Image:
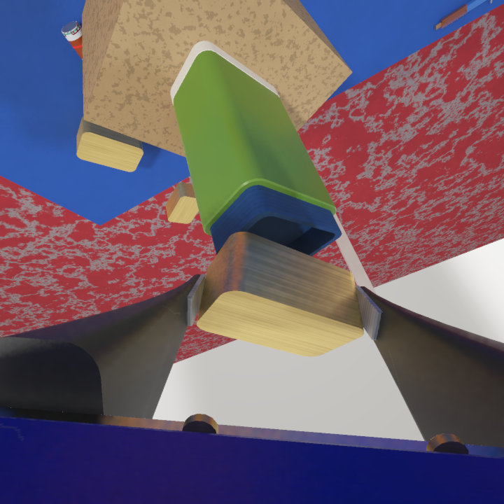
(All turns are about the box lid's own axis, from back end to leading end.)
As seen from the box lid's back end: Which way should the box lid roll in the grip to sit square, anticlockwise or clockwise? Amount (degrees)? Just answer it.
25° anticlockwise

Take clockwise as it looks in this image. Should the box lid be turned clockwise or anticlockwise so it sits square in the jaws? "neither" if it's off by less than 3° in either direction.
anticlockwise

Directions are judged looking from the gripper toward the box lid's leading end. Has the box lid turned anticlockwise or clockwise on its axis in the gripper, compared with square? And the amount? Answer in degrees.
25° clockwise
